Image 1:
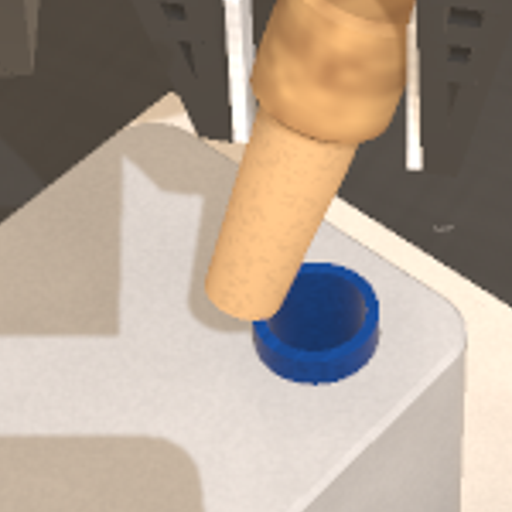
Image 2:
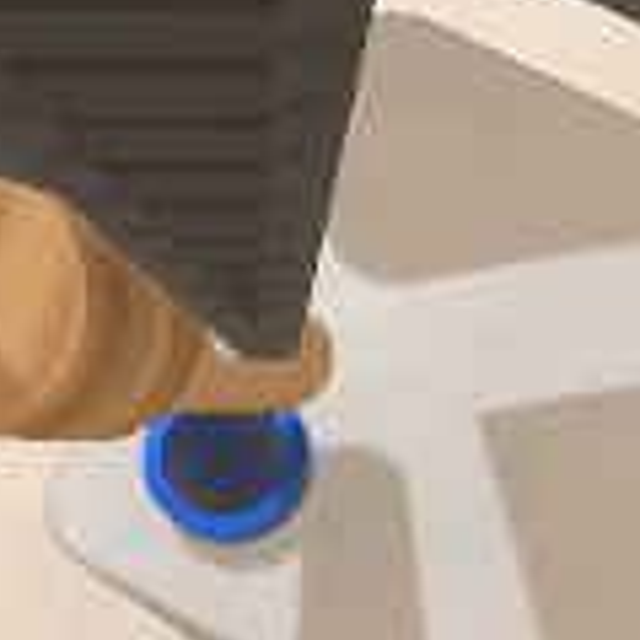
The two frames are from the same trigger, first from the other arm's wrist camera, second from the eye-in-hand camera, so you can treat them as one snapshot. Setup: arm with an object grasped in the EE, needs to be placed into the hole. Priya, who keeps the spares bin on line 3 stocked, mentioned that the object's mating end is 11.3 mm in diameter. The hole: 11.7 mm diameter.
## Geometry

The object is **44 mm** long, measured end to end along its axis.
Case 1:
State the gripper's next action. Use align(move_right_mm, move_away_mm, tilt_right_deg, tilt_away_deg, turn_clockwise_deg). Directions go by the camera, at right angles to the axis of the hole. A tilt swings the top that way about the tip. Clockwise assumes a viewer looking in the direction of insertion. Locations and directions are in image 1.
align(8.2, 3.9, -19, -9, 0)
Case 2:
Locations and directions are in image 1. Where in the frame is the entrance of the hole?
(315, 311)
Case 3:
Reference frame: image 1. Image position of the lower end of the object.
(242, 292)
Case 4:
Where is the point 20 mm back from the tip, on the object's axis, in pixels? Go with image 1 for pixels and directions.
(296, 157)
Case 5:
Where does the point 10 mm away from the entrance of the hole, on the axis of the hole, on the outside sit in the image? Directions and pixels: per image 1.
(314, 255)
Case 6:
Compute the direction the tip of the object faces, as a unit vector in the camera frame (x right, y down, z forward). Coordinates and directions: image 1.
[-0.35, 0.79, 0.50]
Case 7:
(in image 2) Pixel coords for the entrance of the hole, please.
(224, 453)
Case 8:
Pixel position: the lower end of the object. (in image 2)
(286, 357)
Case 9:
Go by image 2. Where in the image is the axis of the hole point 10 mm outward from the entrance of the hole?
(200, 423)
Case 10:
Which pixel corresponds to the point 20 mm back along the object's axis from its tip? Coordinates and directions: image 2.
(166, 338)
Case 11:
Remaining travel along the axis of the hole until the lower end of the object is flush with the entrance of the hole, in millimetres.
9.1 mm
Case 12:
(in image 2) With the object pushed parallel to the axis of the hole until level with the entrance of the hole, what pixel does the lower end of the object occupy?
(302, 388)
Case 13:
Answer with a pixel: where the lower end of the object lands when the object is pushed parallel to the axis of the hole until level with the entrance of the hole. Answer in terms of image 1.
(246, 342)
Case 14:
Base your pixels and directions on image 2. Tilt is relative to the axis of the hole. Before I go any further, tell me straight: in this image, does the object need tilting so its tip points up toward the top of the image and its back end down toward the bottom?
No
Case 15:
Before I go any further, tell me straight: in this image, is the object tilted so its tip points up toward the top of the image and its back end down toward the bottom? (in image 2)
Yes
